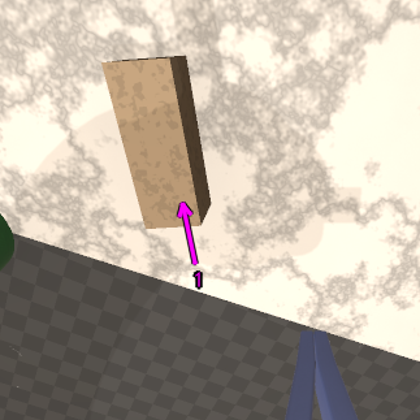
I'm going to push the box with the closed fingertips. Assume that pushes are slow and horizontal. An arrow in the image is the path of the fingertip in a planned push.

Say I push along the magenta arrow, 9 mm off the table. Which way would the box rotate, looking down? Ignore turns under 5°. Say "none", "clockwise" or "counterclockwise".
none
